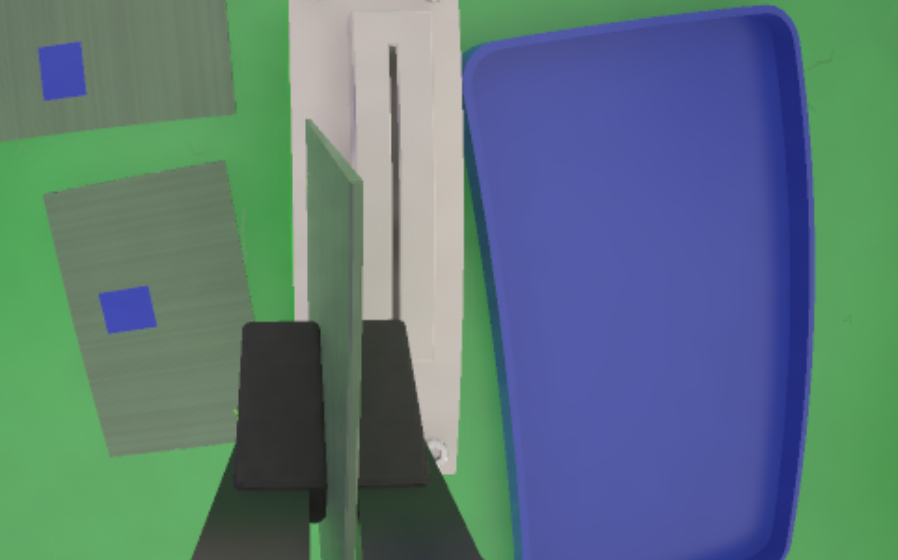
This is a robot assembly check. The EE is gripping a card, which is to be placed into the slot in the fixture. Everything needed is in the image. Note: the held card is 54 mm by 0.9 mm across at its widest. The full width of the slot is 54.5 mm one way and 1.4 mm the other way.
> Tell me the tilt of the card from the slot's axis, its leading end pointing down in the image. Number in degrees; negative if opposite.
-8

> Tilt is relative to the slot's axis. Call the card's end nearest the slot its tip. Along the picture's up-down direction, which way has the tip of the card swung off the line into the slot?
Upward

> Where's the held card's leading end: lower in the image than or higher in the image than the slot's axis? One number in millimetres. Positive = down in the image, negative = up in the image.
15

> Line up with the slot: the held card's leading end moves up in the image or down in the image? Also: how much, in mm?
up, 15 mm

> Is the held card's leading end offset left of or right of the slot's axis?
left

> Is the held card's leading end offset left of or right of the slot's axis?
left

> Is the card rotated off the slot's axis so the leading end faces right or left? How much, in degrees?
left, 1°

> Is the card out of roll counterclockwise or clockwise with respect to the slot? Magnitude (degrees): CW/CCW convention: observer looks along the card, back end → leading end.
0°

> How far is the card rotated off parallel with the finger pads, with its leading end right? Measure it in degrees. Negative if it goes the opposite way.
-1

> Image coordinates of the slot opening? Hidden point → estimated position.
[395, 186]

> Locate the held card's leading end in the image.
[309, 265]

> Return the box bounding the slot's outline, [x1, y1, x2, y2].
[389, 50, 399, 323]

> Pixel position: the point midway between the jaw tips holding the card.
[323, 341]

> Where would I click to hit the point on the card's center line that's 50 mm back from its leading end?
[325, 365]

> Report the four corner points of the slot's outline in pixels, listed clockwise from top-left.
[389, 50], [396, 50], [399, 322], [392, 323]

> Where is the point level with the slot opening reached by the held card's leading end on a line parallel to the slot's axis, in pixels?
[309, 262]

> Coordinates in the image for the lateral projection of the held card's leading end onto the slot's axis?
[398, 187]
